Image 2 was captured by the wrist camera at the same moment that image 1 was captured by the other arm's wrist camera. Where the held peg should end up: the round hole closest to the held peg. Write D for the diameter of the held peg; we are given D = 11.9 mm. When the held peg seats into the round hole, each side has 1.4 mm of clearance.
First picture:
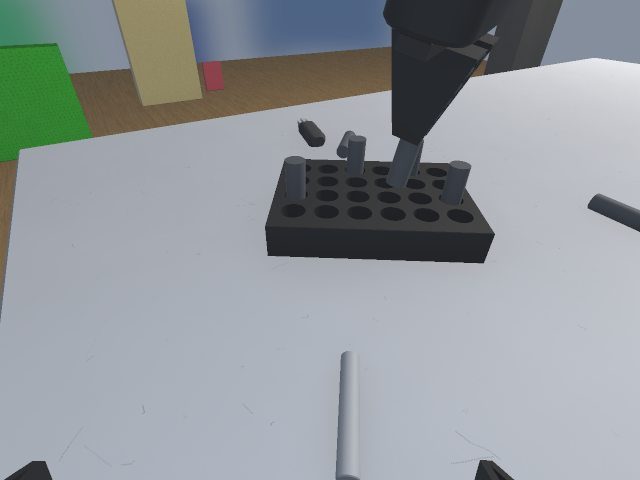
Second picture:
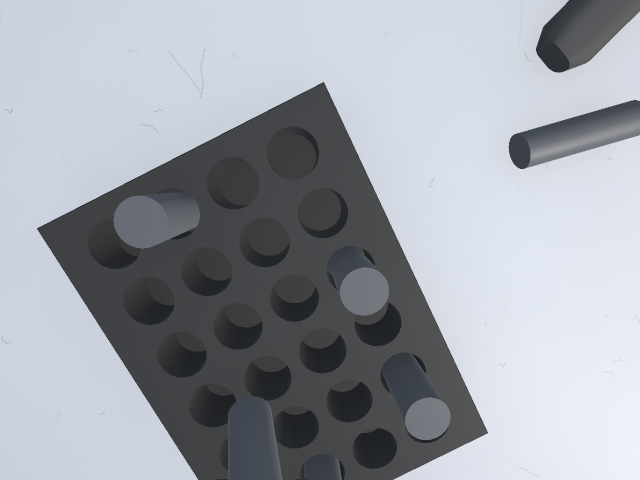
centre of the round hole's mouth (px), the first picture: (388, 197)
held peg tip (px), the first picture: (395, 183)
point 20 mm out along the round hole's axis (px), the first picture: (393, 166)
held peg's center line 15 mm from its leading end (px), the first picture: (404, 159)
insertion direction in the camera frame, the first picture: [-0.02, 0.81, 0.59]
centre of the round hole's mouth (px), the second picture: (267, 378)
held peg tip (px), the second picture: (249, 414)
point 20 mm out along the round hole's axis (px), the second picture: (261, 418)
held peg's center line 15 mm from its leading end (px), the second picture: (253, 458)
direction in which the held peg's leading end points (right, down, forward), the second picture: [-0.23, -0.28, 0.93]
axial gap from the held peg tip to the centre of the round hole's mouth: 12.0 mm
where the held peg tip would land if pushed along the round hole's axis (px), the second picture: (254, 390)
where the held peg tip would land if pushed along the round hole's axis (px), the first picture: (392, 201)
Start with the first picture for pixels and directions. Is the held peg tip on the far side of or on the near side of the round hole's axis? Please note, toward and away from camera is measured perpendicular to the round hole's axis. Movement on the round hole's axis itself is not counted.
near side
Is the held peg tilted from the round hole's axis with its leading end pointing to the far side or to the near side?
near side
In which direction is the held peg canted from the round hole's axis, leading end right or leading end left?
left
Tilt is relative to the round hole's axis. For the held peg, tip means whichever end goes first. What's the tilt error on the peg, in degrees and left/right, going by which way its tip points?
10° left
